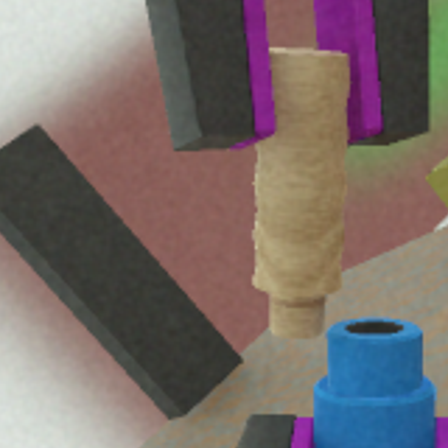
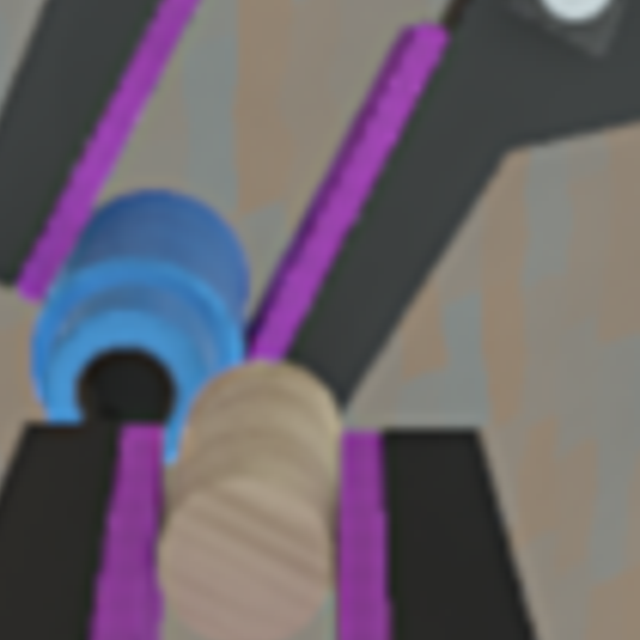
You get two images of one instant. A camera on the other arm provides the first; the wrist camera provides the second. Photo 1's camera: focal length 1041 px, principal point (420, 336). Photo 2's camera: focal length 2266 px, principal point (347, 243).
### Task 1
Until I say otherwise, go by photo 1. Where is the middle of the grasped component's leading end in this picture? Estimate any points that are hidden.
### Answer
(297, 330)

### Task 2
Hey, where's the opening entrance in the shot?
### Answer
(374, 327)

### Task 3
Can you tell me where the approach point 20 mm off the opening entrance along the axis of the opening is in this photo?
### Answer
(374, 132)

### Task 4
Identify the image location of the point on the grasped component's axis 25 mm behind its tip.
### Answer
(303, 78)

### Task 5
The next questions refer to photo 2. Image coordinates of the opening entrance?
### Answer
(126, 394)

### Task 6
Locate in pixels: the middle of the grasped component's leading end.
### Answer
(265, 415)

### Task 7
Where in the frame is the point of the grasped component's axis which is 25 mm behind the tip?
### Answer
(247, 547)

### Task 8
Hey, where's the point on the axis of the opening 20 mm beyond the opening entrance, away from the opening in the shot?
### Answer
(92, 526)

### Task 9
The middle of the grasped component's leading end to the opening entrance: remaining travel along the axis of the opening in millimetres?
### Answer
0.3 mm

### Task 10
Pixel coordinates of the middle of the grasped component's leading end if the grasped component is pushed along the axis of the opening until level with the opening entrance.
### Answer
(266, 413)

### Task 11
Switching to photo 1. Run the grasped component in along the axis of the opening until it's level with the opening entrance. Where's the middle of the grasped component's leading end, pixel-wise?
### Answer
(297, 334)

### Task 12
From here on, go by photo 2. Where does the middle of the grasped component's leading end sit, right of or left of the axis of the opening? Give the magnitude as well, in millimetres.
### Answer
right, 8.3 mm

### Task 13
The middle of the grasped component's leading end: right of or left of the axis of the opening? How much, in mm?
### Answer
right, 8.3 mm

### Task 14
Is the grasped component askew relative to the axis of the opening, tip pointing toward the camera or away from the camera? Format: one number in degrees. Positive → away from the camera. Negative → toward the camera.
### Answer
5.1

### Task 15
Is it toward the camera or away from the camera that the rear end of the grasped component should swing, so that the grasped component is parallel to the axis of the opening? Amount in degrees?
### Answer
away, 5.1°

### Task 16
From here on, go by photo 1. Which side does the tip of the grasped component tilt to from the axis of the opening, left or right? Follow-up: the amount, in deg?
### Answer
left, 2.6°

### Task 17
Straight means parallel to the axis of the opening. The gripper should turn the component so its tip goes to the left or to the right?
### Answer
So the tip goes to the right.

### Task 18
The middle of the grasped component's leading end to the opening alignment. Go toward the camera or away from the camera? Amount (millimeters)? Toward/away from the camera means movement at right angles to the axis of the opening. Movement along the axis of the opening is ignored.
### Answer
away, 2.3 mm

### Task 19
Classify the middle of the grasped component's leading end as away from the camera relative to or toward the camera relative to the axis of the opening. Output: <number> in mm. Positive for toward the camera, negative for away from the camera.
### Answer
2.3
